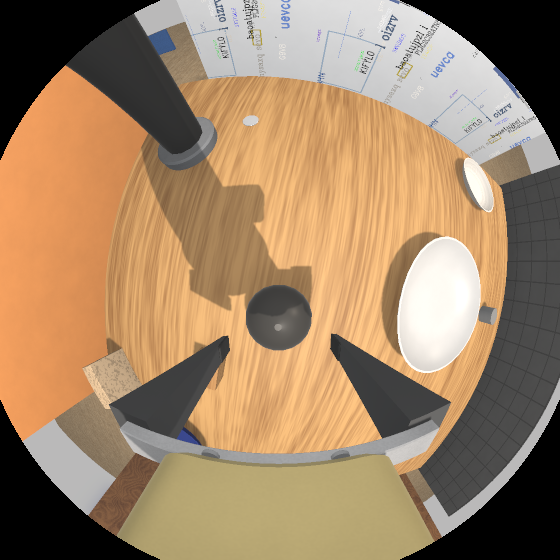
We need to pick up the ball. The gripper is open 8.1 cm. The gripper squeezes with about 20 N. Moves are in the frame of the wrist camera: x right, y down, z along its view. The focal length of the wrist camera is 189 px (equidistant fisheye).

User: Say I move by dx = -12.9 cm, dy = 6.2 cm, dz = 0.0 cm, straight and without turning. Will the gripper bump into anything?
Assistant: No.

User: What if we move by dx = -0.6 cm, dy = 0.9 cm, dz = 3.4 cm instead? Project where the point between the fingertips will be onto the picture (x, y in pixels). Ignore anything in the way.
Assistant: [273, 340]

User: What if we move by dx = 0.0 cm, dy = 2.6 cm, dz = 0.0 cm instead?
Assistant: [279, 372]
